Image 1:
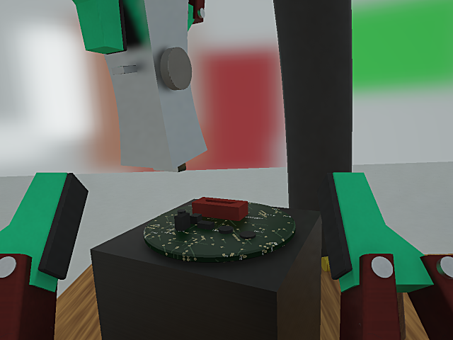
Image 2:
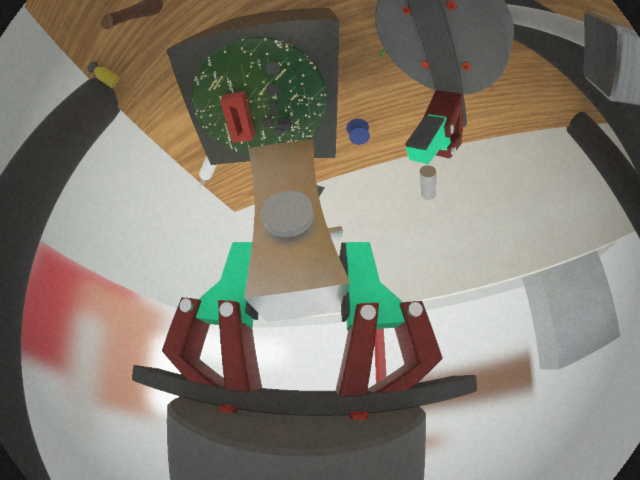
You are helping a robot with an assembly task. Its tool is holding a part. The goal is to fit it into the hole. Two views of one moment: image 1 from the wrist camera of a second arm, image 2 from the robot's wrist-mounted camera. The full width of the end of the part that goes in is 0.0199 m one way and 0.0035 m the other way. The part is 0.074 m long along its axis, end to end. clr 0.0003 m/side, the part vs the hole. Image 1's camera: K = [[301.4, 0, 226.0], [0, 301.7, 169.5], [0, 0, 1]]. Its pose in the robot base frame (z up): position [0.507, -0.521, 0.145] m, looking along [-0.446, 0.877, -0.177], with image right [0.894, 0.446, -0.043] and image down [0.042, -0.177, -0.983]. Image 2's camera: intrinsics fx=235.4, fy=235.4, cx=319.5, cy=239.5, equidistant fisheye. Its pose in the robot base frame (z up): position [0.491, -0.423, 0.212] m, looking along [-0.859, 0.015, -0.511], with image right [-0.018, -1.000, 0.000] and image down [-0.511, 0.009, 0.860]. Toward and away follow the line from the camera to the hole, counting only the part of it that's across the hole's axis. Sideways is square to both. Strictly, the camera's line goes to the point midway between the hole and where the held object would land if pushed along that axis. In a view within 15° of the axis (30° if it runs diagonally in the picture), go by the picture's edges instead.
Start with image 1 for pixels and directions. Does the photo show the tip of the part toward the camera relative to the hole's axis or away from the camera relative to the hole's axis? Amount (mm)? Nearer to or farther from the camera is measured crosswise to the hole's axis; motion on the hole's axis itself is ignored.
Toward, 15.9 mm
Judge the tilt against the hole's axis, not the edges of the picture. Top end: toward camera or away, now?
toward
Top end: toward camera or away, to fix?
away
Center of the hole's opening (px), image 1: (219, 201)
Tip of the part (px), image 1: (167, 170)
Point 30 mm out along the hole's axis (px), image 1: (217, 148)
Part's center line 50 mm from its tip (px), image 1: (149, 62)
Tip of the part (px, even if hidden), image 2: (283, 160)
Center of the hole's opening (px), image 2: (236, 121)
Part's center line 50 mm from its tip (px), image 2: (292, 245)
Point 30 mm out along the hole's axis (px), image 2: (221, 154)
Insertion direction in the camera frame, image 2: [0.00, -0.86, 0.51]
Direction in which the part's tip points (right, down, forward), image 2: [-0.16, -0.84, 0.52]
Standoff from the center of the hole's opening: 22.6 mm
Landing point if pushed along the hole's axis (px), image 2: (287, 135)
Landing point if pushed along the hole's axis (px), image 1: (171, 214)
